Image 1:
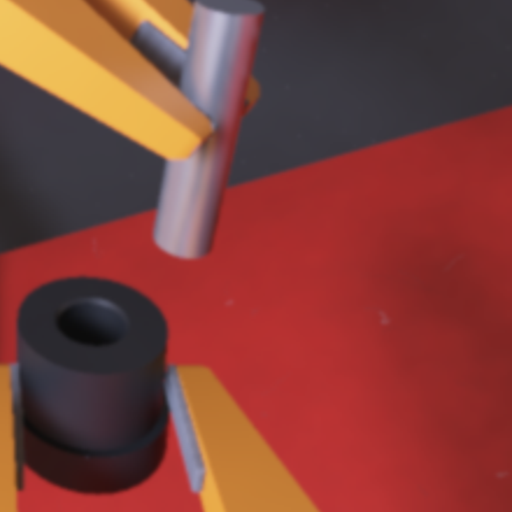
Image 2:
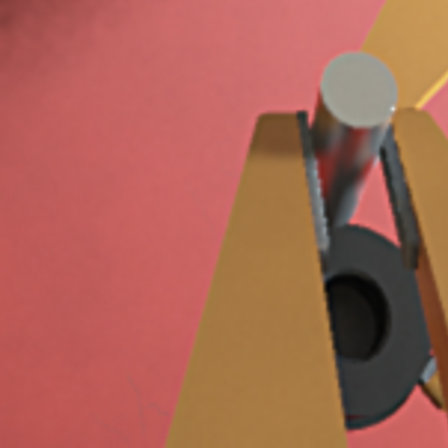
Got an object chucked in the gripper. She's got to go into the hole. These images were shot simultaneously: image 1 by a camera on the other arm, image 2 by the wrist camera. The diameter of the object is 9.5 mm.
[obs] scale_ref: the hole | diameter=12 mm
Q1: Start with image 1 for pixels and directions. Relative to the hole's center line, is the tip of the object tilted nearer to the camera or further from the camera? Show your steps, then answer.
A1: Tip at (182, 239)
30 mm back along its center line: (216, 71)
If it were straight, that would be at (198, 65)
The difference has a component of 3.9 px nearer to the camera
At about 2.28 px/mm, that's 3.9 / 2.28 = 1.7 mm
Its tail end leans asin(1.7 / 30) = 3° that way, so its tip points further from the camera
Answer: Further
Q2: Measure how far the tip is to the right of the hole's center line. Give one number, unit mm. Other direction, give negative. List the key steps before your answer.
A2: Tip at (182, 239), hole at (91, 320)
Gap along the axis ≈ 20.5 mm
Pushed straight in, it lands at (173, 343)
Its miss has a component of 83.1 px to the right
Scale that way ≈ 5.9 px/mm
Offset = 83.1 / 5.9 = 14.1 mm
Answer: 14.1
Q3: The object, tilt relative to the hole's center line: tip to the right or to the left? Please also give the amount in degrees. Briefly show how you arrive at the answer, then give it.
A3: Tip at (182, 239)
30 mm back along its center line: (216, 71)
If it were straight, that would be at (198, 65)
The difference has a component of 17.0 px to the right
At about 7.04 px/mm, that's 17.0 / 7.04 = 2.4 mm
Its tail end leans asin(2.4 / 30) = 5° that way, so its tip points to the left
Answer: Left, 5°
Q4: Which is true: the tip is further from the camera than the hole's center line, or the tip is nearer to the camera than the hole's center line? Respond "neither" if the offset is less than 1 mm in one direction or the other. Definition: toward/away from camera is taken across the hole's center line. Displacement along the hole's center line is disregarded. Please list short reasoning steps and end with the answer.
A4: Tip at (182, 239), hole at (91, 320)
Gap along the axis ≈ 20.5 mm
Pushed straight in, it lands at (173, 343)
Its miss has a component of 10.5 px nearer to the camera
Scale that way ≈ 3.72 px/mm
Offset = 10.5 / 3.72 = 2.8 mm
Answer: Nearer
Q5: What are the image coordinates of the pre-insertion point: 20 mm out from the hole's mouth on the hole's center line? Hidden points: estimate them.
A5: (96, 222)
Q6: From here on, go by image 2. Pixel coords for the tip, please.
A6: (328, 194)
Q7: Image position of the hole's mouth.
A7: (350, 314)
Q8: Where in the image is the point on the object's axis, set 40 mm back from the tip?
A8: (358, 90)
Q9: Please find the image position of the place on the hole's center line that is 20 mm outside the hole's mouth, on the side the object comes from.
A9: (365, 297)
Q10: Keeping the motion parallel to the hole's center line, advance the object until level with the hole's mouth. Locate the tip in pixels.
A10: (317, 220)
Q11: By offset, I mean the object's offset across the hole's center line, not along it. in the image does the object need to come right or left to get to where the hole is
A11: right
